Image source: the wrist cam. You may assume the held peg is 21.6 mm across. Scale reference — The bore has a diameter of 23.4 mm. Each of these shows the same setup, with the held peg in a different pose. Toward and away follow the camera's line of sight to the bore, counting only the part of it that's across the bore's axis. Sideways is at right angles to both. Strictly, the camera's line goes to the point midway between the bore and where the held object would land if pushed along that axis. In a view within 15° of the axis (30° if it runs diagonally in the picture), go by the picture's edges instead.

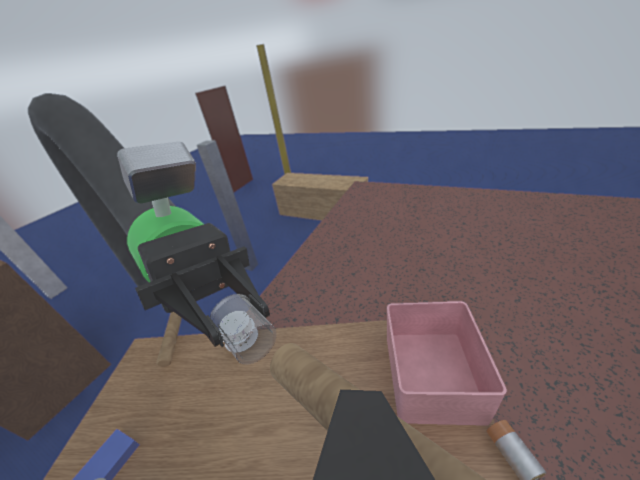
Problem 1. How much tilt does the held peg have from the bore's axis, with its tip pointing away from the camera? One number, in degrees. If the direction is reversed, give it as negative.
+14

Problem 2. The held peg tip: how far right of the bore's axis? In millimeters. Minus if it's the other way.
+5.6

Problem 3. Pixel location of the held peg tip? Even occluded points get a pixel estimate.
[284, 359]

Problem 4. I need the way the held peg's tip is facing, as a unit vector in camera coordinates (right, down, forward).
[-0.63, -0.11, 0.77]

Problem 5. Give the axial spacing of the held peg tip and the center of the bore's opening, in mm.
21.0

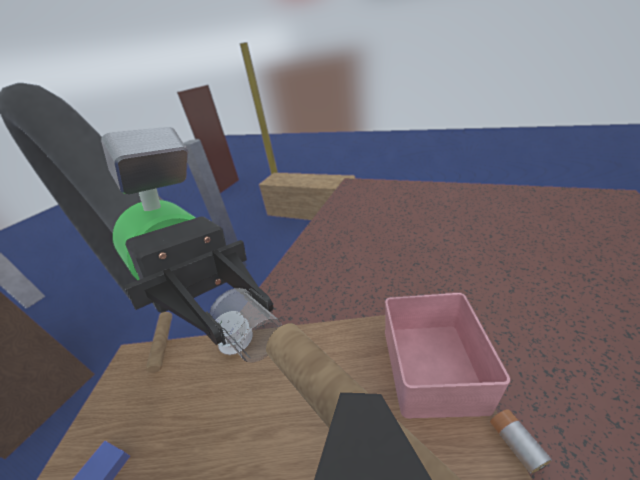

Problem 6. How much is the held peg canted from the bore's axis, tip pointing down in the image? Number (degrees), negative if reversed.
-3

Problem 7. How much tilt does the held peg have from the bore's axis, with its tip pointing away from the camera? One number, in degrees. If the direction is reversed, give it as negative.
+2

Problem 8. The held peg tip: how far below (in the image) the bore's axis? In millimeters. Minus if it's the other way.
-7.3

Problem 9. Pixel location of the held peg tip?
[280, 338]

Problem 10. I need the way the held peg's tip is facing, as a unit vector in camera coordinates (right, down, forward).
[-0.65, -0.34, 0.68]

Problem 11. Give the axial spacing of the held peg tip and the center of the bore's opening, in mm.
9.8

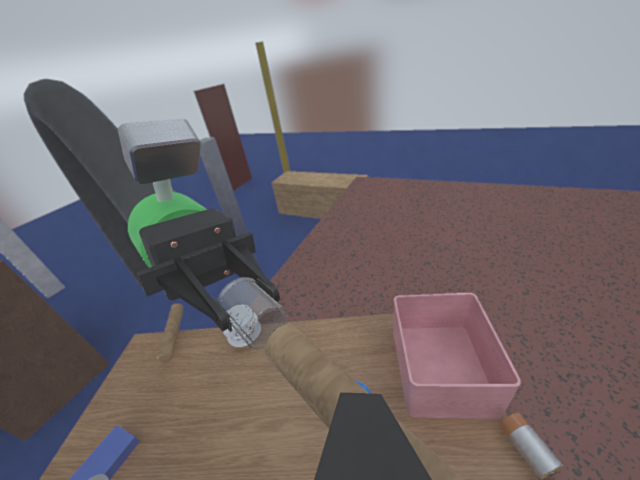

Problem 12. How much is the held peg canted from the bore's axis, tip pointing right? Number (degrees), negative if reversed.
0

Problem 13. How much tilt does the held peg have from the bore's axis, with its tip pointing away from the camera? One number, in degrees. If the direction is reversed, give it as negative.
0

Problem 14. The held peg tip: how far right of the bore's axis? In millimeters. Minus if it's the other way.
0.0

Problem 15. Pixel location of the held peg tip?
[279, 339]

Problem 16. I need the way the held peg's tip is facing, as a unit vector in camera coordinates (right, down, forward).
[-0.67, -0.34, 0.67]

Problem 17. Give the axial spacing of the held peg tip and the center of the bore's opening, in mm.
11.1

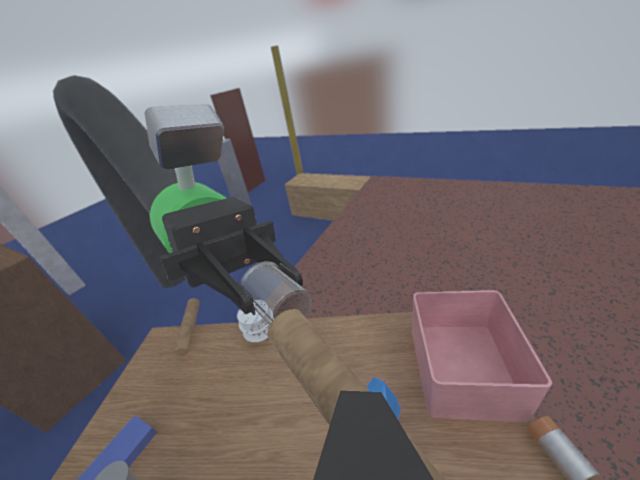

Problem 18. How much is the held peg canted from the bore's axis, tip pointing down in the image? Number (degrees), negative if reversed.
-6

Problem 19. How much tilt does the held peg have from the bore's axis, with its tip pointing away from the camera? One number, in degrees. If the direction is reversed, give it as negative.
-10

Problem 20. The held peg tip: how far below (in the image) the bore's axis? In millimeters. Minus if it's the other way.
+7.7

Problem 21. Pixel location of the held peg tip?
[282, 322]

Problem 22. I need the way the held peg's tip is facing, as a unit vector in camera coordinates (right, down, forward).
[-0.62, -0.51, 0.60]

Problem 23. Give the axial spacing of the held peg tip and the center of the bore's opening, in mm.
3.3

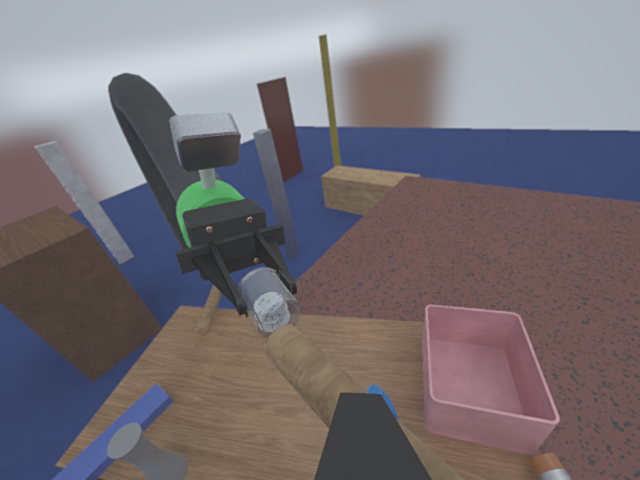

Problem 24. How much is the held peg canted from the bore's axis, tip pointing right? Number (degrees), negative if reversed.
-11

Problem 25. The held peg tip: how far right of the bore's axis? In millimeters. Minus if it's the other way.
-6.5

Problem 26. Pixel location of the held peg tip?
[279, 339]

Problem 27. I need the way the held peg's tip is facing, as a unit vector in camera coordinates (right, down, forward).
[-0.67, -0.34, 0.67]

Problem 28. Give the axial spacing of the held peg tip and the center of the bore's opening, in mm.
13.6

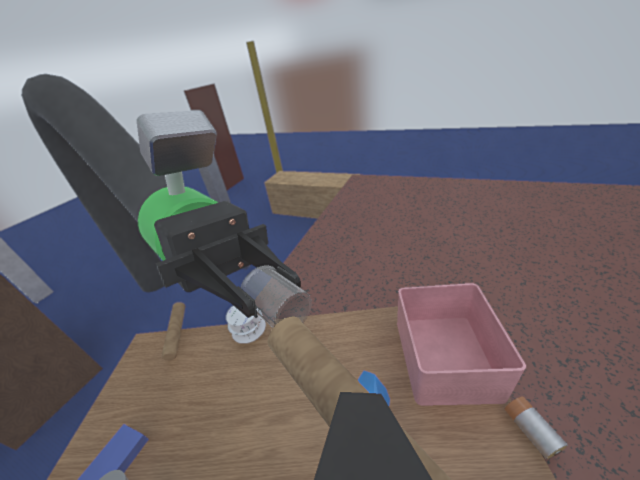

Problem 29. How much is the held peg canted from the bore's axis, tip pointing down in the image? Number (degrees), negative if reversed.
-6

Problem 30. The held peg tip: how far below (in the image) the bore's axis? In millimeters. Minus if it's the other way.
+11.4

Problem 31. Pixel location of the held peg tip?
[282, 330]

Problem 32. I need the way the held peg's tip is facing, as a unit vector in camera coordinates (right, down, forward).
[-0.63, -0.42, 0.66]

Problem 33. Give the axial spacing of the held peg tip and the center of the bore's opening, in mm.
5.7

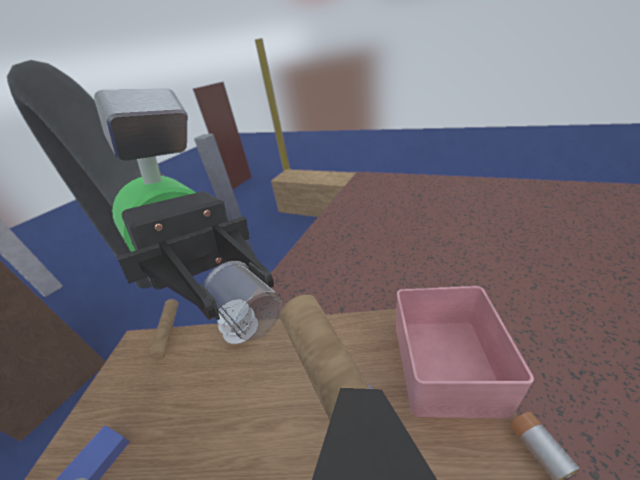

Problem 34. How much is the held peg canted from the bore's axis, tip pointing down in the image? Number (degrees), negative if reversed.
-18

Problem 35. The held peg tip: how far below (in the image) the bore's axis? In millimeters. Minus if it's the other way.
-16.4

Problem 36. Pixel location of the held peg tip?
[296, 305]

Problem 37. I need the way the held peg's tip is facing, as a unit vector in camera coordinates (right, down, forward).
[-0.48, -0.64, 0.60]

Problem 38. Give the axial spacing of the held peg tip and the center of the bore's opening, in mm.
7.0

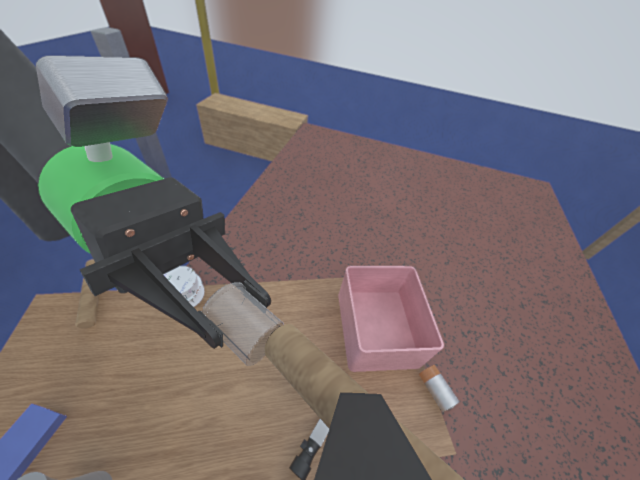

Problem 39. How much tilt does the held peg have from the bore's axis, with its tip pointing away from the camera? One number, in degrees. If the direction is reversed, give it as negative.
+20

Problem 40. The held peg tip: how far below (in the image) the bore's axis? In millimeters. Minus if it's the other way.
-6.3

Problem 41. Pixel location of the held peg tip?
[279, 339]

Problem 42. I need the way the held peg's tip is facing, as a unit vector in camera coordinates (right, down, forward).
[-0.67, -0.34, 0.67]

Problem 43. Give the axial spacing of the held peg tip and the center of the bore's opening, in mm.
3.2
